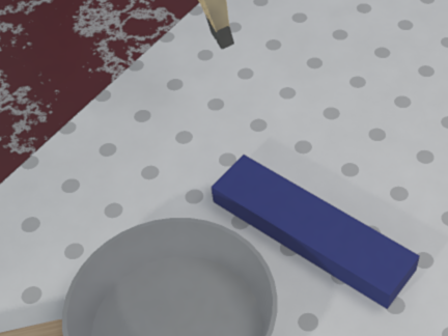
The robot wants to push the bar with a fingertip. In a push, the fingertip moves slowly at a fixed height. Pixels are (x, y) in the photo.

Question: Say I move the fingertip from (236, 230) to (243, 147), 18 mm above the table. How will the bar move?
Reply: It slides, and turns clockwise by about 25° (seen from above).
